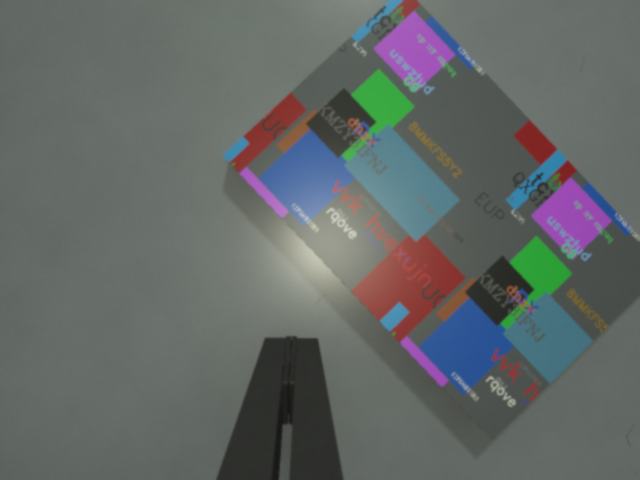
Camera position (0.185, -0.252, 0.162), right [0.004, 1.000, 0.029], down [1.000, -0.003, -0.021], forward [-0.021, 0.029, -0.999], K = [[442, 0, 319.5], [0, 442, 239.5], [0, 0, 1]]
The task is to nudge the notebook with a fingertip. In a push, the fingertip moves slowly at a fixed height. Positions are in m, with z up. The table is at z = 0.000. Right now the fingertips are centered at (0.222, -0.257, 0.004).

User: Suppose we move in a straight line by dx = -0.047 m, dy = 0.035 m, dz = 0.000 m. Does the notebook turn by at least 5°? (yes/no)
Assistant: yes

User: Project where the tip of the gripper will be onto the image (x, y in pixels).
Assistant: (390, 222)

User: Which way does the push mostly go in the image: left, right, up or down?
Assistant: up

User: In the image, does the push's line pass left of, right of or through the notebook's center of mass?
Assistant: Left of it

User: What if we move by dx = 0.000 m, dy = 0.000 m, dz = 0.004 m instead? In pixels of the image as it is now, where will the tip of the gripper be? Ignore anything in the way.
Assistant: (291, 358)

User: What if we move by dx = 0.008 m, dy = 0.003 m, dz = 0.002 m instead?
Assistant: (300, 378)

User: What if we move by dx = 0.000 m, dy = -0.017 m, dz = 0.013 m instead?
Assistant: (238, 365)

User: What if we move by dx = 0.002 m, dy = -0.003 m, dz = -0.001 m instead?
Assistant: (284, 361)
